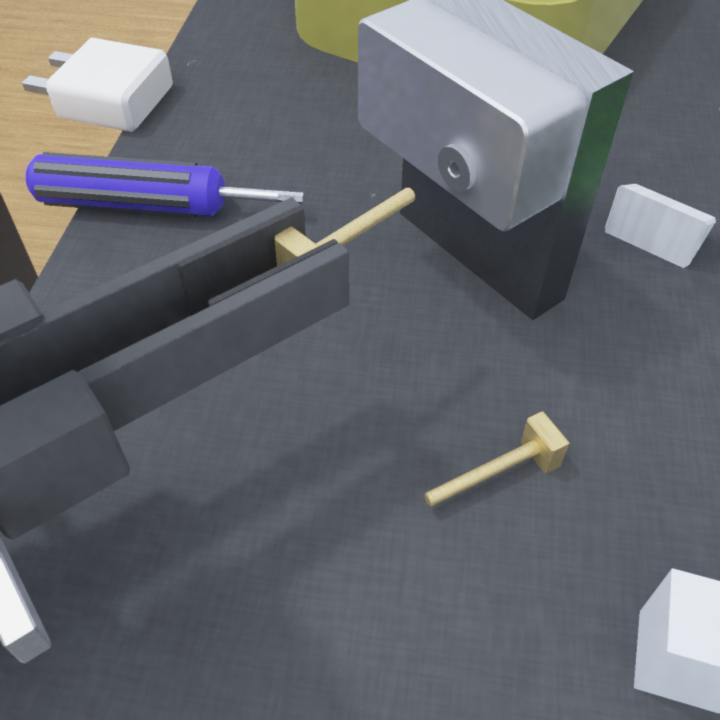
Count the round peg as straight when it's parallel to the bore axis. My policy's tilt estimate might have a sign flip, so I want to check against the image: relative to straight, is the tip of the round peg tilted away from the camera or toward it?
The tip is tilted away from the camera.
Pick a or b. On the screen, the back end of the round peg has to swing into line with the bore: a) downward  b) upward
b
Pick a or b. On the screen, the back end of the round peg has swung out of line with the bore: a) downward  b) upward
a
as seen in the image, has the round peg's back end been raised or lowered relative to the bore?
it's been lowered.
